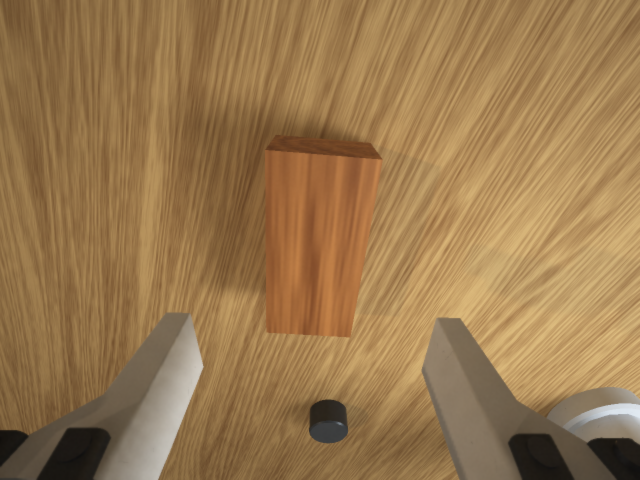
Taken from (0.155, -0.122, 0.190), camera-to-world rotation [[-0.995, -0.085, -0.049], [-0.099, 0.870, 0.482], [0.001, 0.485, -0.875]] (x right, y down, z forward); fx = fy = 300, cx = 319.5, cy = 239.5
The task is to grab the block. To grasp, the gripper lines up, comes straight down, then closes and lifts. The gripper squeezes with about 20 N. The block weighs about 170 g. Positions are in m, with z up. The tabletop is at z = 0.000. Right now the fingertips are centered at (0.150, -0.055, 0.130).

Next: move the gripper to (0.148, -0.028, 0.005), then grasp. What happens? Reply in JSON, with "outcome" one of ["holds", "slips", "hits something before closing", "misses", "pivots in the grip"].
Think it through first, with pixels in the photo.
Open fingertips: (269, 229) and (363, 231)
Their height above the table: 0.005 m
Way in: clear.
The fingers overlap it by 0.036 m from their tips.
Width at the pads: 0.059 m
Once gripped, the pads press on it head-on.
Weight: about 170 g
Center of mass: (315, 242), 0.001 m horizontally from the middle of where it's gripped
The pads can hold that.
Answer: {"outcome": "holds"}

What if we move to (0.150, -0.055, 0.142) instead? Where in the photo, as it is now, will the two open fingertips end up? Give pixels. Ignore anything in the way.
(179, 381) and (444, 386)

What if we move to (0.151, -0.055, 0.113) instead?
(213, 300) and (409, 304)

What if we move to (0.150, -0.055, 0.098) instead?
(228, 274) and (401, 278)

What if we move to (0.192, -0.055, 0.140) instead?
(6, 363) and (274, 367)
